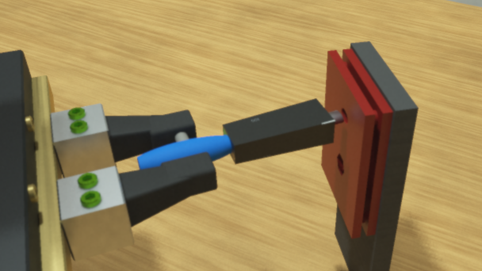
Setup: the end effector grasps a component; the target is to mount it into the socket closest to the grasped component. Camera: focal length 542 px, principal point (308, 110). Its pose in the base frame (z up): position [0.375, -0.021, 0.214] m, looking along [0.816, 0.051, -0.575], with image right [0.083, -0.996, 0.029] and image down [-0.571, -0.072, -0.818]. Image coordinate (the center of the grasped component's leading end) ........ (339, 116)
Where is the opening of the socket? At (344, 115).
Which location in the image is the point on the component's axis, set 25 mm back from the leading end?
(277, 132)

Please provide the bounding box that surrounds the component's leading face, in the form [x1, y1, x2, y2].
[335, 110, 344, 122]

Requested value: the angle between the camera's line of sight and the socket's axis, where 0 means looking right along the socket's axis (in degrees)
74

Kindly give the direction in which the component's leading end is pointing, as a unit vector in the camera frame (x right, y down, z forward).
[0.91, -0.22, 0.36]

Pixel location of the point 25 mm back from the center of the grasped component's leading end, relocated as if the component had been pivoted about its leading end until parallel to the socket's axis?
(273, 124)

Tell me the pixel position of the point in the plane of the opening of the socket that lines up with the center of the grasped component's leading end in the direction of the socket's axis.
(346, 115)

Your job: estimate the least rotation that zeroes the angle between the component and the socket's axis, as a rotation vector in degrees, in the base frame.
[0, 0, -11]

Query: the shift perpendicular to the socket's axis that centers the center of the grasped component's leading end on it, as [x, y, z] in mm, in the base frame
[1.5, 0.5, -1.2]

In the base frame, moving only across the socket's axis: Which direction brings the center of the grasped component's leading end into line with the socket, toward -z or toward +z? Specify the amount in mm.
1.2 mm -z

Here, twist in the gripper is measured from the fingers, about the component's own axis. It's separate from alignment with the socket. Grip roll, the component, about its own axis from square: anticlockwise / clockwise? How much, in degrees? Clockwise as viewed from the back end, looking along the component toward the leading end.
0 degrees

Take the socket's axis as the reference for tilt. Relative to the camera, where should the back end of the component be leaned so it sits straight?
Away from the camera

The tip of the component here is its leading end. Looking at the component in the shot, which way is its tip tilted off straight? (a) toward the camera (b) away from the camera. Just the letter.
b

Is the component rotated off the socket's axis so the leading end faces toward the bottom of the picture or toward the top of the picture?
up

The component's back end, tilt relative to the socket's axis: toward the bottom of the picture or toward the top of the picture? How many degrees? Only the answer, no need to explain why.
6 degrees down

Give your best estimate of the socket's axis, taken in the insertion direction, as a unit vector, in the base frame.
[0.33, -0.94, 0.00]
